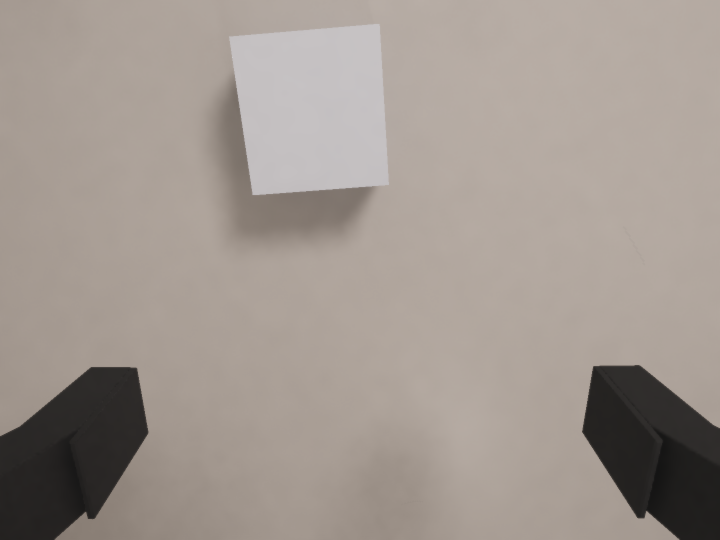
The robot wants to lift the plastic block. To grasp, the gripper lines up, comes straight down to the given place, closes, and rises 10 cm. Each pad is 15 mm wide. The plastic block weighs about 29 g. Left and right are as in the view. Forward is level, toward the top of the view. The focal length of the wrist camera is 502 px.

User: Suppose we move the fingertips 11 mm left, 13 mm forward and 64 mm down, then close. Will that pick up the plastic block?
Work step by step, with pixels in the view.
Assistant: Open fingertips: [186, 242] and [465, 240]
Their height above the table: 8 mm
Way in: clear.
Between the pads: nothing. They close 10 mm to the side of it.
Answer: No.

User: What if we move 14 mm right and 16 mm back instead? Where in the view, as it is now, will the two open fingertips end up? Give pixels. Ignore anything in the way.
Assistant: [222, 467] and [643, 466]

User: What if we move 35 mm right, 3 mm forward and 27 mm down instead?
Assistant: [336, 324] and [690, 323]

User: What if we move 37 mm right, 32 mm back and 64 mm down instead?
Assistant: [347, 371] and [601, 371]
